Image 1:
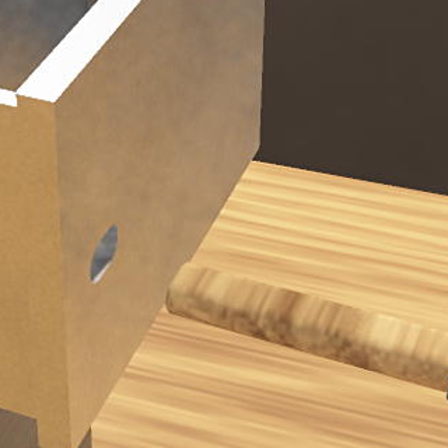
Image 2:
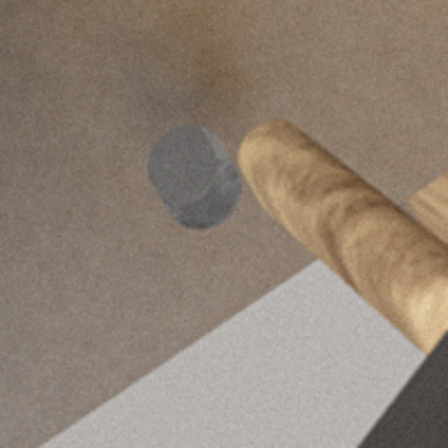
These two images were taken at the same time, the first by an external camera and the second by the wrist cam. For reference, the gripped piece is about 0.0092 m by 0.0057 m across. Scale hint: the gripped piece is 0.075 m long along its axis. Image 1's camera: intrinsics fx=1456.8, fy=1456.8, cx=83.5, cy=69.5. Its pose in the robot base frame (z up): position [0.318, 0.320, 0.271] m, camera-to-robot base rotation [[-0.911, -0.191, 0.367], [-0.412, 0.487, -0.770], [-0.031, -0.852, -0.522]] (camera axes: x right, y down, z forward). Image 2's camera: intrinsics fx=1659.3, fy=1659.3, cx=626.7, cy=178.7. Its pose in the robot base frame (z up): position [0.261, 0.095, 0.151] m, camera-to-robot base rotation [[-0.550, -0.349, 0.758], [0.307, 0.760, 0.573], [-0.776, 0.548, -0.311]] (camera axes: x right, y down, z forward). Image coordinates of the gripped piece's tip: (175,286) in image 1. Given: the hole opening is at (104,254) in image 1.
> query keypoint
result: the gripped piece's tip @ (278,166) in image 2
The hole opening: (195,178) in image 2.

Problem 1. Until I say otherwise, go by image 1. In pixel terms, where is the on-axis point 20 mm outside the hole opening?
(231,287)
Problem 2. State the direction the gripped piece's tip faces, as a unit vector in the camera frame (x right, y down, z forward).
[-0.91, -0.20, 0.36]
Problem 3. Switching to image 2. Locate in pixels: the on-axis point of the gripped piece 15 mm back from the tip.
(360,235)
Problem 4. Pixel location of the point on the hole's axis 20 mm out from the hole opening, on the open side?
(287,268)
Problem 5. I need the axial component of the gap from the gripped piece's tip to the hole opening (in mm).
10
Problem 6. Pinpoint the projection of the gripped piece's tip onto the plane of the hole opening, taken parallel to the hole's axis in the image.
(231,125)
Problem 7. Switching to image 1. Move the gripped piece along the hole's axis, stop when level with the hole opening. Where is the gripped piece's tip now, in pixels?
(111,270)
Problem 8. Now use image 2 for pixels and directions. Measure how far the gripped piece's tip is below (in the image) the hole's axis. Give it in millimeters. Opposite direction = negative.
-4
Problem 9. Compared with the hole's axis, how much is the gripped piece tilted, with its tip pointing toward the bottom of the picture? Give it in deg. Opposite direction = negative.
0
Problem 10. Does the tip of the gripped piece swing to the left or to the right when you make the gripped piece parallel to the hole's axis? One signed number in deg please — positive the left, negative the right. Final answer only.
-1
